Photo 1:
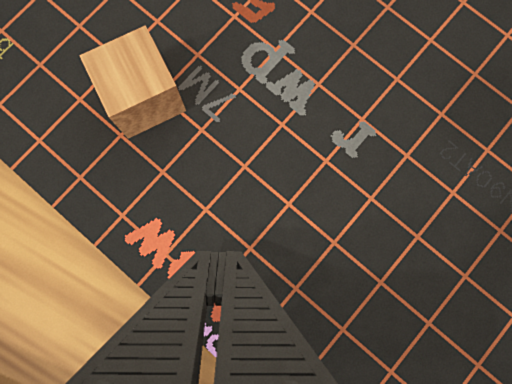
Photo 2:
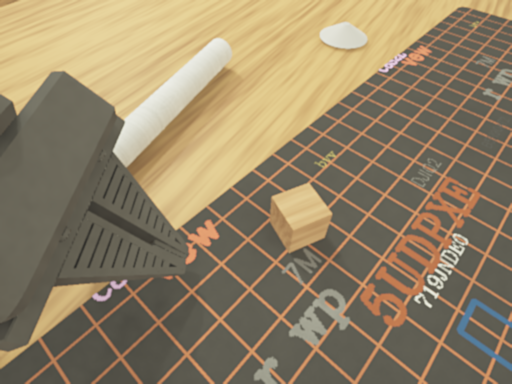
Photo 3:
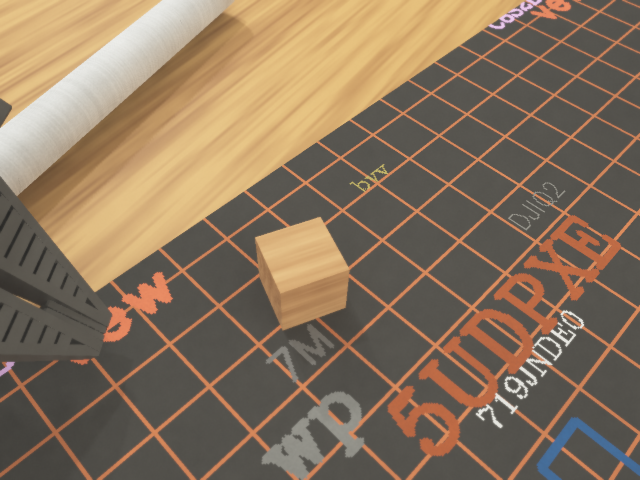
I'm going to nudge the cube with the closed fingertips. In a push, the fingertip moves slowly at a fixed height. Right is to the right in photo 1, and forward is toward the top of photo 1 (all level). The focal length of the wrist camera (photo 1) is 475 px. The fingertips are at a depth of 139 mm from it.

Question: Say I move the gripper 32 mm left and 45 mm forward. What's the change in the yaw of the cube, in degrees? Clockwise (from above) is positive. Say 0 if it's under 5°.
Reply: 22
